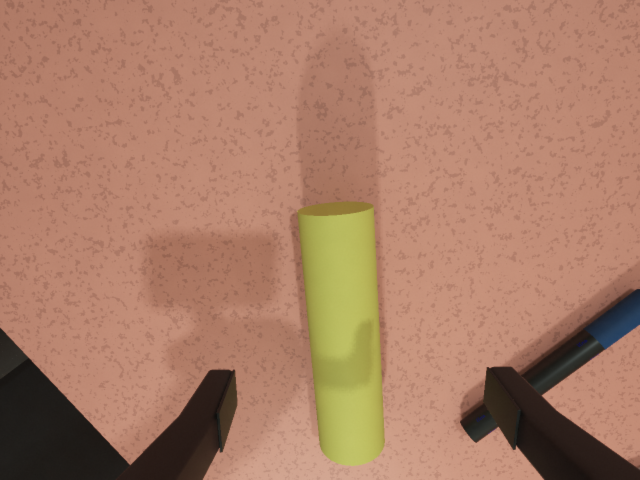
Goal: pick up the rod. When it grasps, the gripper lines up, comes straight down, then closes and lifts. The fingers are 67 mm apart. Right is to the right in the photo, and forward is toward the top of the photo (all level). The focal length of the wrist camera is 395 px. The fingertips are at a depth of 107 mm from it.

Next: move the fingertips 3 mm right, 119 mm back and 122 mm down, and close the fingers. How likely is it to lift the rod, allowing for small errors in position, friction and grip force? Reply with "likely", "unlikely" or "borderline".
likely

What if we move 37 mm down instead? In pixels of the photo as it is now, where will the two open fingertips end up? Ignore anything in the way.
[257, 325] and [443, 323]

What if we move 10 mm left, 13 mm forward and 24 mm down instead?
[220, 307] and [428, 304]

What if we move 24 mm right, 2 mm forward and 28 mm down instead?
[324, 330] and [522, 328]

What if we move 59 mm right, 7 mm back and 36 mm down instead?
[420, 343] and [605, 341]
